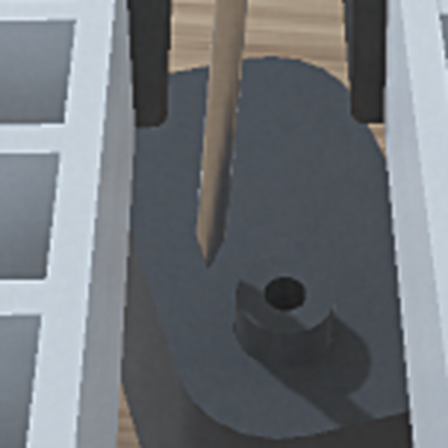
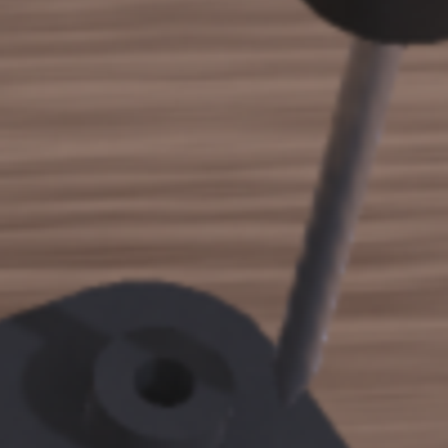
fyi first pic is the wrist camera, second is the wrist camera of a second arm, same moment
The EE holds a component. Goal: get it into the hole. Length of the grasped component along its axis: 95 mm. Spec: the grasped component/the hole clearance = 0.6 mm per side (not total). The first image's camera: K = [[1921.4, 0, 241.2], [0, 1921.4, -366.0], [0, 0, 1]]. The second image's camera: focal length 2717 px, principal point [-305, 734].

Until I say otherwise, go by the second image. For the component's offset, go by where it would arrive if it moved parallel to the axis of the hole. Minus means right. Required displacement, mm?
7.5 mm

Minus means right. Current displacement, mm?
-7.5 mm

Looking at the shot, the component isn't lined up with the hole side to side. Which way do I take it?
Left

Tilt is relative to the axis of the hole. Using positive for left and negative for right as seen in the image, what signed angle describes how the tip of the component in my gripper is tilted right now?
-2.5°
